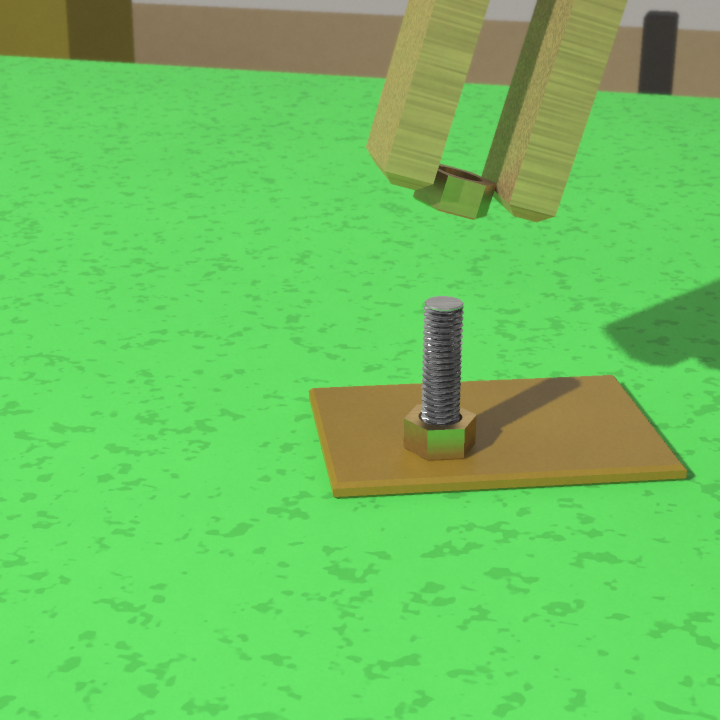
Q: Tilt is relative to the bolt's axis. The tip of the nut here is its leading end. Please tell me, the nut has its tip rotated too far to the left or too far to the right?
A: Too far to the left.
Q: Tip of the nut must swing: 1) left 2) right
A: 2
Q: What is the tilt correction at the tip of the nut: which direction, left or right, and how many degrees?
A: Right, 15°
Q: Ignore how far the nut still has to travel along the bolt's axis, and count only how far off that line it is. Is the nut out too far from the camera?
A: No
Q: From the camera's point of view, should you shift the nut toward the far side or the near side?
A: The far side
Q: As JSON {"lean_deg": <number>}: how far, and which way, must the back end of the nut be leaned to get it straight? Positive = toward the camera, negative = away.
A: {"lean_deg": 6}
